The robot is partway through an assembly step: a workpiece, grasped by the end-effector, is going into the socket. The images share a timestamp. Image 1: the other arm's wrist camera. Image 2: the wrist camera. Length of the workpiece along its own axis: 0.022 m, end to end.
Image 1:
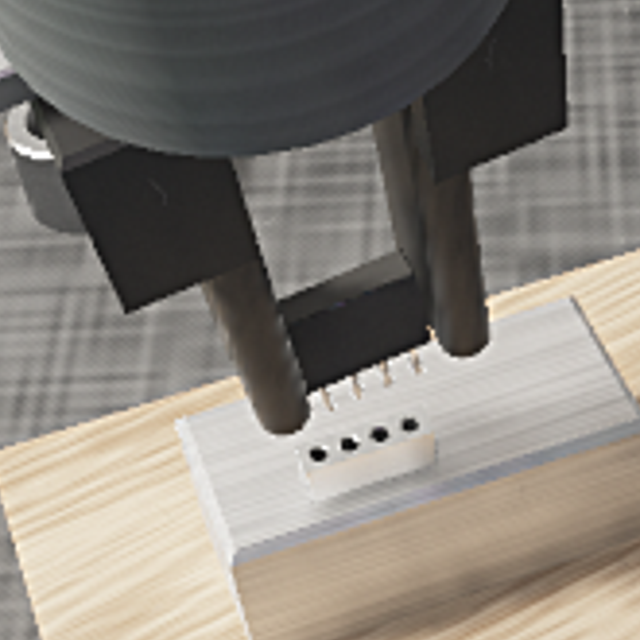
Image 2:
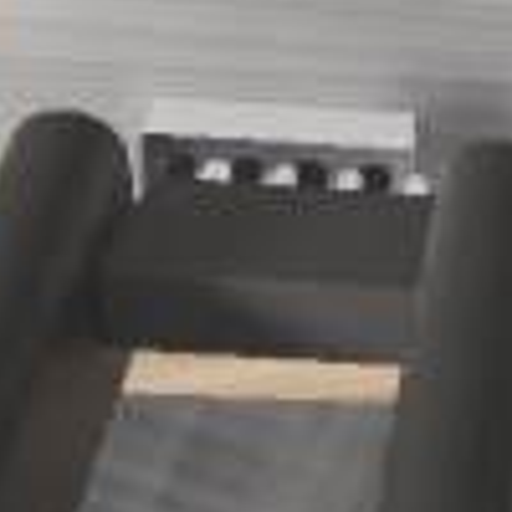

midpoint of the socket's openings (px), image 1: (364,438)
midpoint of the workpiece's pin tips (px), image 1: (373,388)
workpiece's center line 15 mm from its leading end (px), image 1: (351,322)
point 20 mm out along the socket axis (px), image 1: (348,347)
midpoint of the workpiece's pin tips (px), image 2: (317,180)
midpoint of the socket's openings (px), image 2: (278,177)
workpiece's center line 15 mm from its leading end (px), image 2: (280,270)
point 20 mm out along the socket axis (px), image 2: (254,295)
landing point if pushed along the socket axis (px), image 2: (323,143)
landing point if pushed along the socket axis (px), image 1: (378,418)

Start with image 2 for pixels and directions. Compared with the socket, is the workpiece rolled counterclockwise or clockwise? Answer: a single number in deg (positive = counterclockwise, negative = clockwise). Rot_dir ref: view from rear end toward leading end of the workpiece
2

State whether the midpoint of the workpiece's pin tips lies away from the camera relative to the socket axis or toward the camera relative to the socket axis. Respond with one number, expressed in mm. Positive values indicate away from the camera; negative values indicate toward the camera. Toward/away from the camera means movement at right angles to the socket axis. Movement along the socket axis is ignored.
-3.6

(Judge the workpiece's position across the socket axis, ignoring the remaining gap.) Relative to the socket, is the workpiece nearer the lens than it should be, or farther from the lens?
Nearer

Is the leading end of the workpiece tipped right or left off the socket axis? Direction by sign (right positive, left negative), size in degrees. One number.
6

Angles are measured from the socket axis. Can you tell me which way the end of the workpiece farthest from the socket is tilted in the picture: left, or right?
Left

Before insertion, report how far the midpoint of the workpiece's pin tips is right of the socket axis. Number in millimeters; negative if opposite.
3.0

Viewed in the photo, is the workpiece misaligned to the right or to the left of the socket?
Right

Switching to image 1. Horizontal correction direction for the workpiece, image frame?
left

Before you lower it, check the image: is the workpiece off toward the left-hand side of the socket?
No
